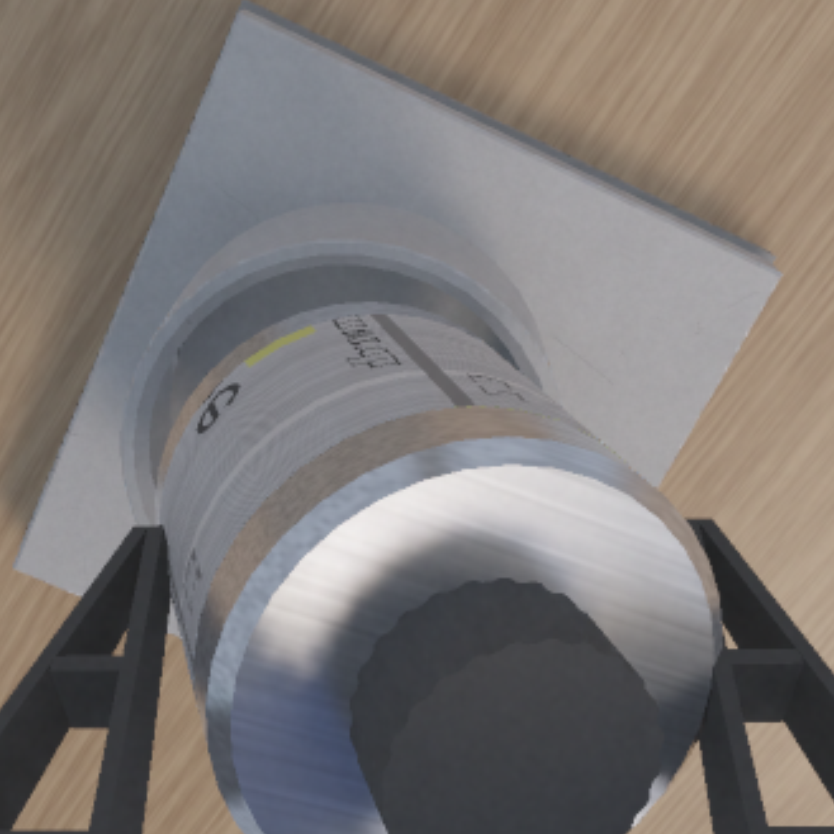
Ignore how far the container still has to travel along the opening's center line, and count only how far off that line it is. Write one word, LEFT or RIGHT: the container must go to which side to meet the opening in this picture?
LEFT

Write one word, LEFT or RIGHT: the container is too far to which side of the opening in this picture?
RIGHT

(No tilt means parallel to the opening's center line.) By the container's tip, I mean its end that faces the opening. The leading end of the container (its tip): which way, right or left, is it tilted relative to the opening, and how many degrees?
Left, 15°

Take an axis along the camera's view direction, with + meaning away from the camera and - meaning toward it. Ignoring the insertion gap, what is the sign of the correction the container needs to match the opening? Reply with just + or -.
+
